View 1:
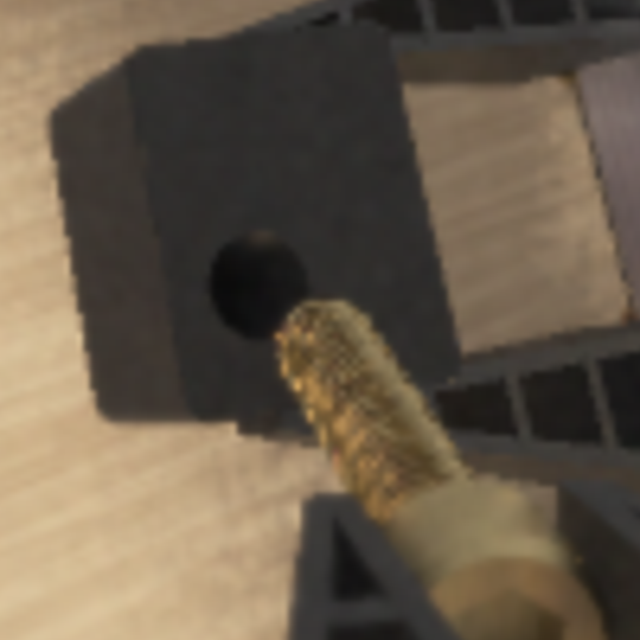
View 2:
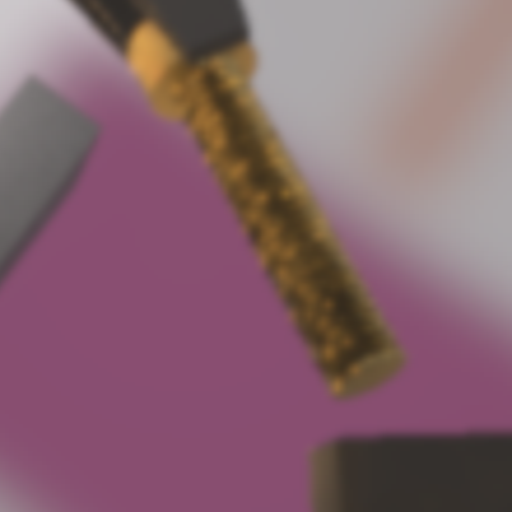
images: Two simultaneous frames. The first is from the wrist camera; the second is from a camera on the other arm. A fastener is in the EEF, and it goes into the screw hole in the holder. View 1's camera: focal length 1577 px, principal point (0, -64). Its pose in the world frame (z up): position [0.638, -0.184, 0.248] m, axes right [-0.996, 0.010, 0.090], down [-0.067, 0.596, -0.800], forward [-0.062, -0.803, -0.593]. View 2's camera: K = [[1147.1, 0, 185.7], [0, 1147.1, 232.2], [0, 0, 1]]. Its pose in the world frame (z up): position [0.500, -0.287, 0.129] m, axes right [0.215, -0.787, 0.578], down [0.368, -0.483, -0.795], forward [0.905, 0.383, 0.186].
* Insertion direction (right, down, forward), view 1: [-0.23, 0.29, 0.93]
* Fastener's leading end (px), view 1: (324, 342)
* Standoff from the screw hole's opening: 5.8 mm
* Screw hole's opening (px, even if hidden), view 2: (429, 443)
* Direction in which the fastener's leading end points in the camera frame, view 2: [0.40, 0.80, -0.45]
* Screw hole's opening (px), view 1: (259, 286)

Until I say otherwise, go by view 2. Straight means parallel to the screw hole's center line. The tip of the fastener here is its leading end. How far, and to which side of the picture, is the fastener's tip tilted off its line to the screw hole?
24.7° to the right

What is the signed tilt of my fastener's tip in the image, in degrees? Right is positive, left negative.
24.7°
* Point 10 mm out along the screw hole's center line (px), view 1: (307, 276)

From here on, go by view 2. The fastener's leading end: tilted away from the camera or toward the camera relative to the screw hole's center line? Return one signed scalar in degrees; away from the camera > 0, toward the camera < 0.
-11.3

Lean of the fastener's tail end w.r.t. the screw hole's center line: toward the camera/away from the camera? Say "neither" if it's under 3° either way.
Away

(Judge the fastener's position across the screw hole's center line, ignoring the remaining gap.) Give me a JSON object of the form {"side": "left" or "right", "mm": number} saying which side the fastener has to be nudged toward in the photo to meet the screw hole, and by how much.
{"side": "right", "mm": 4.8}
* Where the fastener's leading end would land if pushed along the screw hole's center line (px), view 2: (374, 444)
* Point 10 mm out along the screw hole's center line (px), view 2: (420, 334)
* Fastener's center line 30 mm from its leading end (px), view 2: (230, 126)
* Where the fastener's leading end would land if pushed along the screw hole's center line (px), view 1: (296, 345)
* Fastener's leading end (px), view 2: (370, 379)

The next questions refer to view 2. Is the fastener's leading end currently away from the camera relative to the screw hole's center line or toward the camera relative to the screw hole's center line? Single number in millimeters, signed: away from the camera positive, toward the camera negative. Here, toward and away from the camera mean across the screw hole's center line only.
-3.2

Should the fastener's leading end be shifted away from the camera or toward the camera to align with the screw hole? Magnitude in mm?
Away, 3.2 mm

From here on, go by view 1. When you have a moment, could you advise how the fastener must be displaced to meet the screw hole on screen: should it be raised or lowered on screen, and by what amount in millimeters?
Raised, 5.2 mm
